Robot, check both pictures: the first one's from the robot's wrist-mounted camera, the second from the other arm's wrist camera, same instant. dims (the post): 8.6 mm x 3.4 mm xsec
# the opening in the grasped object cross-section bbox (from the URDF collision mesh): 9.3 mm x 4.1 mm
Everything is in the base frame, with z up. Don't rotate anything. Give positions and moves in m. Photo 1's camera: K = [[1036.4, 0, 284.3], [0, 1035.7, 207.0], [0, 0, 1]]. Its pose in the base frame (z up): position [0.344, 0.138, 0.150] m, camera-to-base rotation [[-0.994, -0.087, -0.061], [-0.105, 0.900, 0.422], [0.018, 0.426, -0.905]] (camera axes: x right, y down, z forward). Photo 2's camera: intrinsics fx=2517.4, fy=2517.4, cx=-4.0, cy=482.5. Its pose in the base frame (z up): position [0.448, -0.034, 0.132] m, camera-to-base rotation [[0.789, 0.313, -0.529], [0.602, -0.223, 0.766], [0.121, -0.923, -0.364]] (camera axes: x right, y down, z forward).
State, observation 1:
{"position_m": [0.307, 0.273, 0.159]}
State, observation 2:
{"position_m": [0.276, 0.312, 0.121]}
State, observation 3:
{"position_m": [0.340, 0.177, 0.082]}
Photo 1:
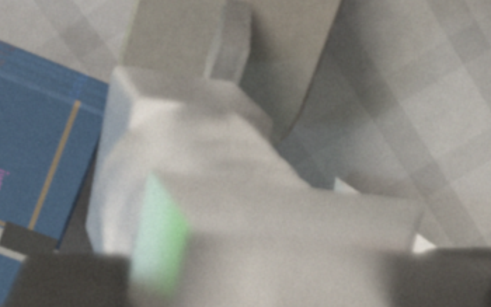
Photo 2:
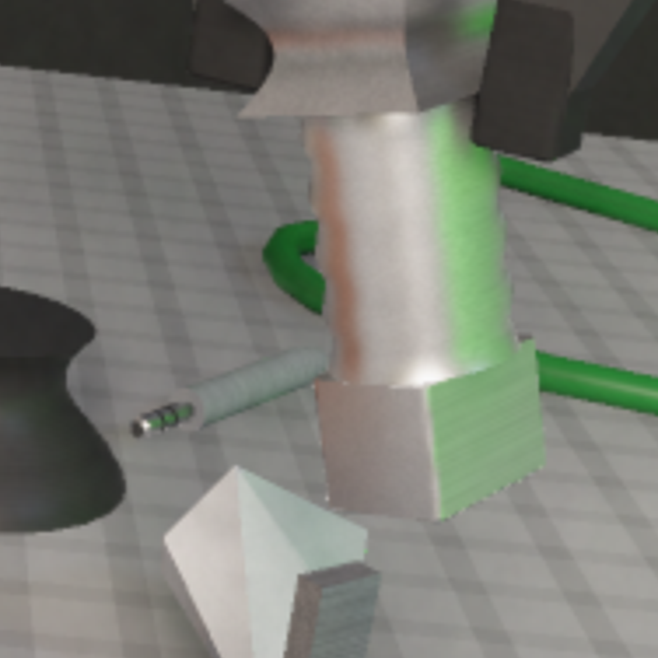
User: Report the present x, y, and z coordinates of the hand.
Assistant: [0.340, 0.177, 0.082]

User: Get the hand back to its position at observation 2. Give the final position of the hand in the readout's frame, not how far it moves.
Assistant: [0.276, 0.312, 0.121]

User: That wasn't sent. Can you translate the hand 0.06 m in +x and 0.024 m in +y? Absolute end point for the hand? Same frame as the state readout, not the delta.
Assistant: [0.400, 0.201, 0.082]

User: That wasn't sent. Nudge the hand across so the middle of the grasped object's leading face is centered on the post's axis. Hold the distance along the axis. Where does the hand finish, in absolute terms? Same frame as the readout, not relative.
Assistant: [0.334, 0.171, 0.082]
